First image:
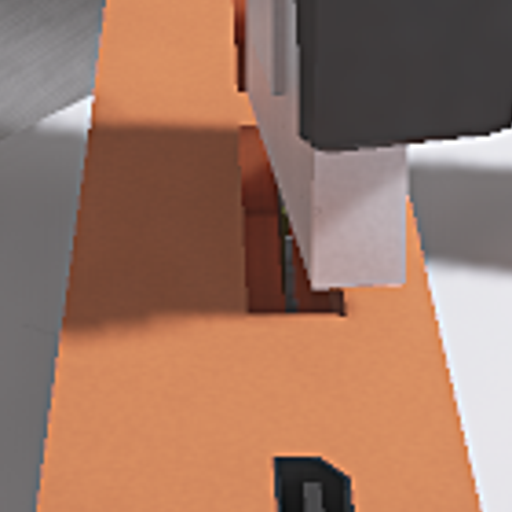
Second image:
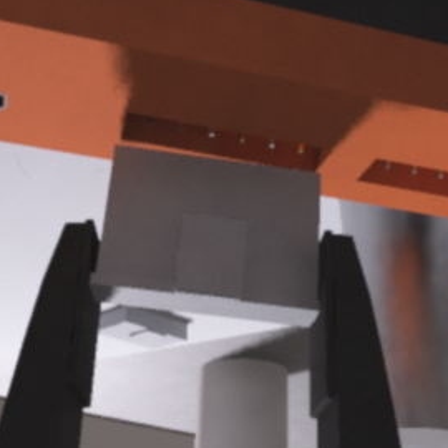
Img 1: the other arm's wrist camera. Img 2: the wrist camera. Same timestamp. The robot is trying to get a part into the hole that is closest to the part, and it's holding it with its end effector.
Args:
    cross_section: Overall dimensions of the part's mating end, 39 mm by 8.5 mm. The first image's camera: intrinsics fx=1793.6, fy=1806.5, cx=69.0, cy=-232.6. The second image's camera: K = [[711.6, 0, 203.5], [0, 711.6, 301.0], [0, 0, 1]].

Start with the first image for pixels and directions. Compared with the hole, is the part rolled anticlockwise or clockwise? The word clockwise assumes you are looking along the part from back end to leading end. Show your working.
Across its leading end, its midline runs from [276, 183] to [359, 178]
Matched to the hole, that would run from [276, 181] to [360, 181]
So it's rolled about 7° anticlockwise
So: Anticlockwise
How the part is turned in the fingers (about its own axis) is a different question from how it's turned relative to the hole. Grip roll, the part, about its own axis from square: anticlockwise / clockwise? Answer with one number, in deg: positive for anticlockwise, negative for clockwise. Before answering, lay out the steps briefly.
Across its leading end, its midline runs from [276, 183] to [359, 178]
Square in the fingers, that would run from [277, 186] to [358, 176]
So it's rolled about 6° clockwise
So: -6
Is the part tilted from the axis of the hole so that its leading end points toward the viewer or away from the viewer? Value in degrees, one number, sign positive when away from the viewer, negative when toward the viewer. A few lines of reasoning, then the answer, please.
Leading end at [317, 181]
10 mm back along its center line: [318, 91]
If it were straight, that would be at [318, 89]
The difference has a component of 1.7 px toward the viewer
At about 4.23 px/mm, that's 1.7 / 4.23 = 0.4 mm
Its back end leans asin(0.4 / 10) = 2° that way, so its leading end points away from the viewer
So: 2
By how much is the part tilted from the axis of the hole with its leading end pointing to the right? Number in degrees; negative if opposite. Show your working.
Leading end at [317, 181]
10 mm back along its center line: [318, 91]
If it were straight, that would be at [318, 89]
The difference has a component of 0.4 px to the right
At about 10.06 px/mm, that's 0.4 / 10.06 = 0.0 mm
Its back end leans asin(0.0 / 10) = 0° that way
So: 0
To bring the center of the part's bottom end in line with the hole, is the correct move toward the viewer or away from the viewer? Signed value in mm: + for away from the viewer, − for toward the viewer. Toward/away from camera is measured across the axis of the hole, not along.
0.9
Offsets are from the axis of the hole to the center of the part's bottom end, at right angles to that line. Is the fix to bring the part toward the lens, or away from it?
Away from the lens, 0.9 mm.
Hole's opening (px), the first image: [286, 210]
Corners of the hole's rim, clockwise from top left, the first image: [238, 125], [319, 125], [346, 315], [247, 315]
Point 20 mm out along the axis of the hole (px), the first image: [286, 28]
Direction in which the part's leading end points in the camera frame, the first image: [0.03, 0.96, 0.29]
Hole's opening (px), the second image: [226, 144]
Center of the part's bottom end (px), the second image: [216, 169]
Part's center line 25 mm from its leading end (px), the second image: [205, 290]
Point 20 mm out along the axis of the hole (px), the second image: [223, 240]
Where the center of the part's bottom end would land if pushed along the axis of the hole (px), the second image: [217, 152]
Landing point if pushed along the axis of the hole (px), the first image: [317, 215]
